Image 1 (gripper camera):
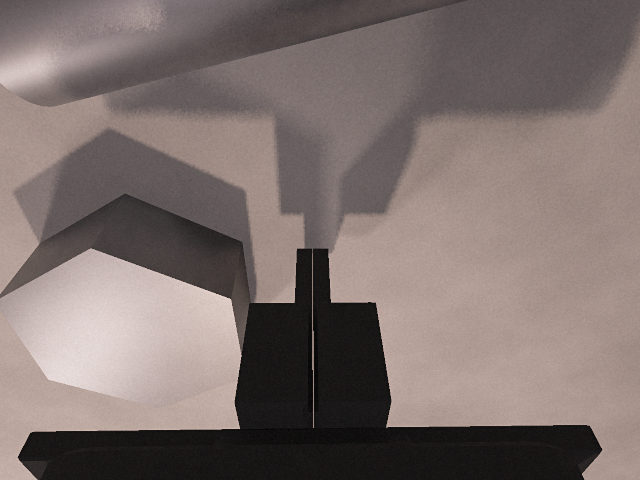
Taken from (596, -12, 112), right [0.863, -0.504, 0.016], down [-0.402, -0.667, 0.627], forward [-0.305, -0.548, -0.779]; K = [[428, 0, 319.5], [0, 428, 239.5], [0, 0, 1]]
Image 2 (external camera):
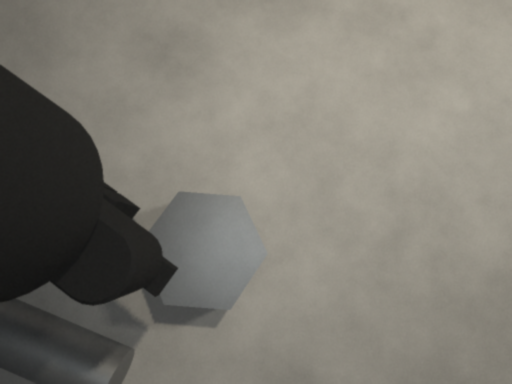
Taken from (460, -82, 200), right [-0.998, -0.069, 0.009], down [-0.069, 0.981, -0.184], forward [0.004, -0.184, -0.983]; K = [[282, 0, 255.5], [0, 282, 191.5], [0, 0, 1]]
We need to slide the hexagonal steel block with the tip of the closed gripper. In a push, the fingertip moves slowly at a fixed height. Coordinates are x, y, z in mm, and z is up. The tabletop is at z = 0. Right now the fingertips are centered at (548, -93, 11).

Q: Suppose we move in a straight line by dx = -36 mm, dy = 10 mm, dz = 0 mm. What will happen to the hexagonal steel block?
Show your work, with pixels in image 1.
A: The push goes from (312, 272) to (205, 295).
In image 1, it goes mostly left.
The center of mass is at (144, 311). Projected to the push's height, it's at (145, 307).
The push's line passes through the center of mass.
Pushing left, through the center of mass, slides it with almost no turn.
Answer: It slides along with almost no turn.

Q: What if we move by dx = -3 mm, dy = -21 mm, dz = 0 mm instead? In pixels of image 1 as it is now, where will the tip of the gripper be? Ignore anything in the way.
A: (334, 312)
